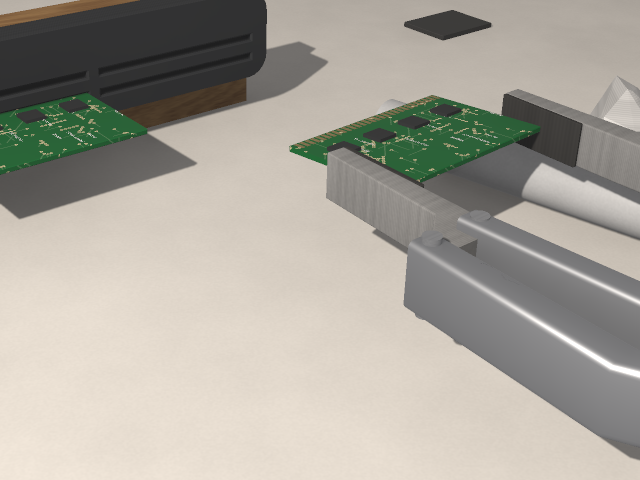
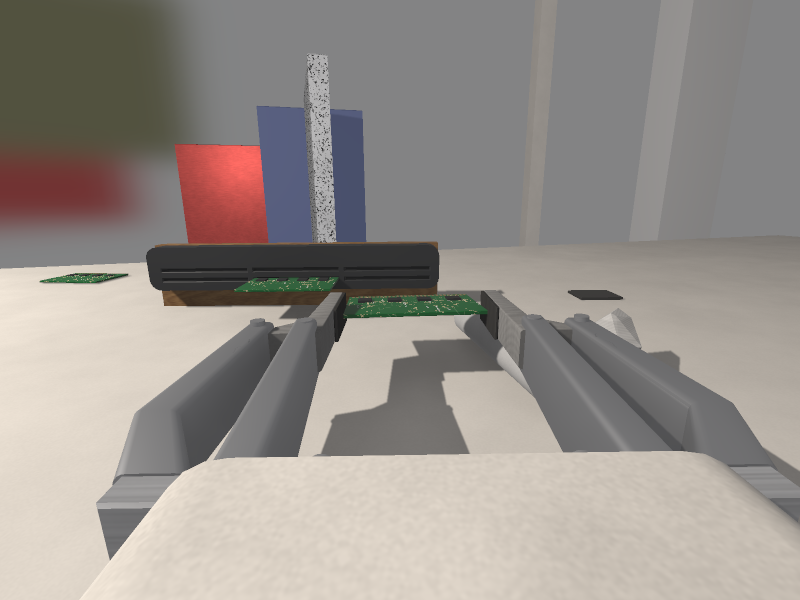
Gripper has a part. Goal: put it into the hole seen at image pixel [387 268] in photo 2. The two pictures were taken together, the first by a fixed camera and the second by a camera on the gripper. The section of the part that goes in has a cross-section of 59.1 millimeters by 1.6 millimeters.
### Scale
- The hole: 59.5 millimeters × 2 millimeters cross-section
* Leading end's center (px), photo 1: (364, 121)
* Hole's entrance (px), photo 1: (179, 54)
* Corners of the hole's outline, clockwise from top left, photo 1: (101, 69), (249, 34), (249, 40), (101, 75)
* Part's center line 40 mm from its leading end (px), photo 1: (472, 157)
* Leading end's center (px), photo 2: (408, 296)
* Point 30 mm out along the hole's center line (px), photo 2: (385, 277)
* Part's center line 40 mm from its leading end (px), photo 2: (416, 314)
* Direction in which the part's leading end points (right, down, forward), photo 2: [-0.06, -0.17, 0.98]
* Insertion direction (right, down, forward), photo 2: [-0.01, -0.24, 0.97]
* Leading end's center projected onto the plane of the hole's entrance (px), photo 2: (405, 269)
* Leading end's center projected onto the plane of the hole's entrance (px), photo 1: (210, 49)
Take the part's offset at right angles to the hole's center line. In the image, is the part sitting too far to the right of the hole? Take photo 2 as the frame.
Yes
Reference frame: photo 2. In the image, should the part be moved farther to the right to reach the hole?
No
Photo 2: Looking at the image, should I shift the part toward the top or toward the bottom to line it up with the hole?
Shift it toward the top of the image.
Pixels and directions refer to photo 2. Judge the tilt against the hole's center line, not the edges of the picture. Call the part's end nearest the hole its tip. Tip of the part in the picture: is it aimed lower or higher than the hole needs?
lower
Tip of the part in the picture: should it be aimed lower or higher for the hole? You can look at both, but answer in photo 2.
higher
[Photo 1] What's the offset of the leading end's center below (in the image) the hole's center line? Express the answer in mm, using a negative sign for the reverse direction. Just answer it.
-6.0
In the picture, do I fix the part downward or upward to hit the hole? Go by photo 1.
Fix it downward in the picture.
